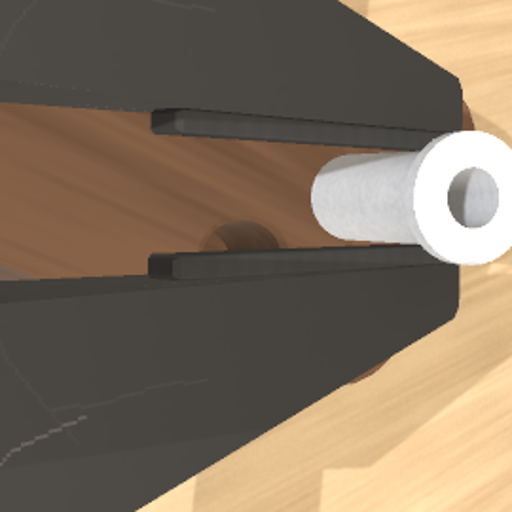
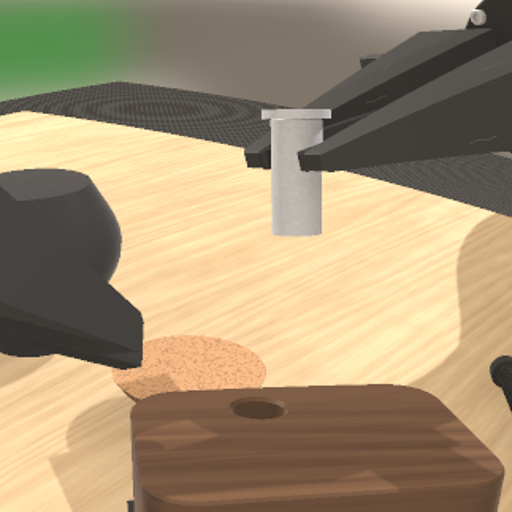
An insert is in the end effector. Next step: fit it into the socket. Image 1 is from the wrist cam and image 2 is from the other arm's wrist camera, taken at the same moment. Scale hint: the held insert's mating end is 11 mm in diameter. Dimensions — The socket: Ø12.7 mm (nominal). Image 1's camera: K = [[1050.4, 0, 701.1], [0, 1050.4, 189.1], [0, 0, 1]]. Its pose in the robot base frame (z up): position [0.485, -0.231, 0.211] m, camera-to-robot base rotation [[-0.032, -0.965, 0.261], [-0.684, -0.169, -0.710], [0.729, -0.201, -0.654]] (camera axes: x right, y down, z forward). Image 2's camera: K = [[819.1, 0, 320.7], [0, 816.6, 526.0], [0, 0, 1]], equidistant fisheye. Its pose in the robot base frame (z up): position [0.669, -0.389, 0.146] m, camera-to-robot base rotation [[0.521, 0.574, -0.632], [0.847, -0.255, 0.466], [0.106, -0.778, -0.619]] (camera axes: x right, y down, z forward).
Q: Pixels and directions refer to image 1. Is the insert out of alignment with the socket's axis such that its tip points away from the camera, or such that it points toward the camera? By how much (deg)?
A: 1 degree toward

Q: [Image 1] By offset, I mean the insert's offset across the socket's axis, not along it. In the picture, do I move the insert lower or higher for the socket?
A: Move it lower in the picture.

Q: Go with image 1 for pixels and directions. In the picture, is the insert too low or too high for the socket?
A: It's too high in the picture.

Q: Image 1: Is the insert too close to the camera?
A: Yes.

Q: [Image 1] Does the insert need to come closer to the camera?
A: No.
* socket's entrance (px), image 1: x=244, y=259
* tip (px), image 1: x=352, y=197
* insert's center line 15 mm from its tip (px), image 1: x=413, y=197
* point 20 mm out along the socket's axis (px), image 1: x=297, y=255
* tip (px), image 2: x=296, y=233
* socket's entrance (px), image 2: x=258, y=407
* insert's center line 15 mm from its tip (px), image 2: x=296, y=166
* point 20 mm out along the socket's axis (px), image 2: x=262, y=329
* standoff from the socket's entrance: 44 mm
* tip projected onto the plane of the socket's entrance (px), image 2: x=286, y=414
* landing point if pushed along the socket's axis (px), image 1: x=225, y=216

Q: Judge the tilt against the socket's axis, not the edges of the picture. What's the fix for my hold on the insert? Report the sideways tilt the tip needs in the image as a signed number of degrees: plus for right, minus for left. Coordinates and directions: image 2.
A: -4°

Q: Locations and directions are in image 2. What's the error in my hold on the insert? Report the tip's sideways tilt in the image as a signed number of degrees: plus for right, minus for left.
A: 4°

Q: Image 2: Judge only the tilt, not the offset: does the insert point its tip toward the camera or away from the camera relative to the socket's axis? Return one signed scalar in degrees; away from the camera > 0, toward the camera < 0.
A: -2

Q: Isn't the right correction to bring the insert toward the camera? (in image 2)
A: No

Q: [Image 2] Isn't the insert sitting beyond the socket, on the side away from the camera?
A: No
